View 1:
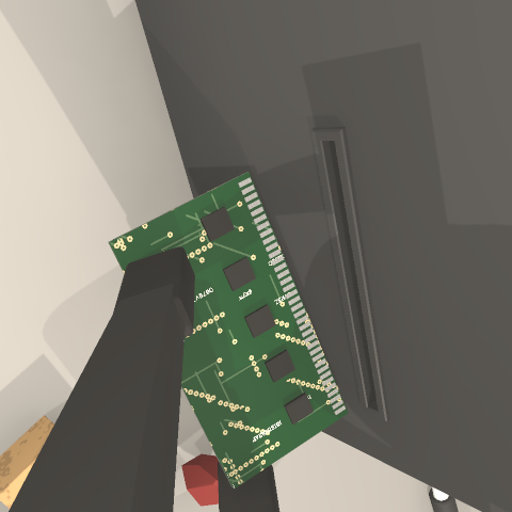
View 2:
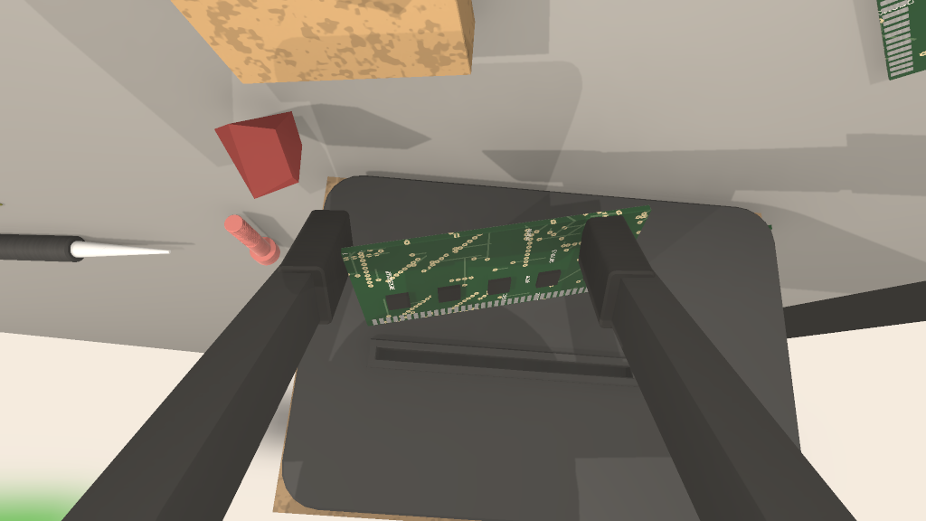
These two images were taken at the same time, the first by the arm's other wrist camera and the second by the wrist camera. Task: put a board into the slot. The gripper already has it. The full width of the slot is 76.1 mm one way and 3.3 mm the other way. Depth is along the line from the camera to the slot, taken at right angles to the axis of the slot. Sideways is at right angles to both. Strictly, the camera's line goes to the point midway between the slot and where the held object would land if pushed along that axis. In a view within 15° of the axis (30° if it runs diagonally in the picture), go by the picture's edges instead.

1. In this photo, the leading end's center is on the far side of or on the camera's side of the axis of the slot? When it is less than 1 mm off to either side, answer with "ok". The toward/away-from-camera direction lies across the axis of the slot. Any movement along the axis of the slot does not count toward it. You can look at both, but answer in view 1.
Far side
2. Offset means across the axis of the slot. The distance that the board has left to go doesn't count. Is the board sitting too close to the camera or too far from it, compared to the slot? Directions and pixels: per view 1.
Too far
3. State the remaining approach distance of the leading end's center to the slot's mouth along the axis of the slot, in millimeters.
1.9 mm
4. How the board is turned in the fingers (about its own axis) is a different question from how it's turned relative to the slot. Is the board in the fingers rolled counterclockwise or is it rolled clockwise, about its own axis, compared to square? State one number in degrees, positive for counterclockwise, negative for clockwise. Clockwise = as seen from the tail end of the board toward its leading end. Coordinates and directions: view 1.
11
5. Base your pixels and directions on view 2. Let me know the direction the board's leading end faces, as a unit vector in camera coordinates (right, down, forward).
[0.00, 0.53, 0.85]
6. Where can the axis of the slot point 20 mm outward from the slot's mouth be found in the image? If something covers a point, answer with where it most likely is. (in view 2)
(516, 354)
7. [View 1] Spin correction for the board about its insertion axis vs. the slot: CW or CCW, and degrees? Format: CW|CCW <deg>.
CW 13
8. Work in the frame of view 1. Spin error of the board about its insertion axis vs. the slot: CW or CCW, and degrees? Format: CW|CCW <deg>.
CCW 13
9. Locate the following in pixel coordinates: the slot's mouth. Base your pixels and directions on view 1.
(352, 292)
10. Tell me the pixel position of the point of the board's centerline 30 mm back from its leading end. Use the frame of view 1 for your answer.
(206, 355)
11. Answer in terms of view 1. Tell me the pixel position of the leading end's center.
(300, 299)
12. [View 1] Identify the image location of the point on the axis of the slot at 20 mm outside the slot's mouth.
(299, 334)
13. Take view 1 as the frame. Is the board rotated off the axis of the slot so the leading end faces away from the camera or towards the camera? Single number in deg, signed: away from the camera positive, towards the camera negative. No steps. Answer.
-13
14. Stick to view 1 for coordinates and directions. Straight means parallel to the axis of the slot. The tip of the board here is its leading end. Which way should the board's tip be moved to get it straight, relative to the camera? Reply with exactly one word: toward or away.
away
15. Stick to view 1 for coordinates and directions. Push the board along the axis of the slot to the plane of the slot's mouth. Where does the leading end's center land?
(305, 296)
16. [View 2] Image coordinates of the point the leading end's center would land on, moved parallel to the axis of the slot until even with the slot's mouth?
(490, 306)
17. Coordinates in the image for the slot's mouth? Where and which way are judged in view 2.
(505, 362)
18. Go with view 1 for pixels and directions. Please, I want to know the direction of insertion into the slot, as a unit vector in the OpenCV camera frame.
[0.74, -0.49, 0.47]
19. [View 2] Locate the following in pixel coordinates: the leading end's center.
(491, 304)
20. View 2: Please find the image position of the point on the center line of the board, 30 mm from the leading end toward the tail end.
(497, 250)
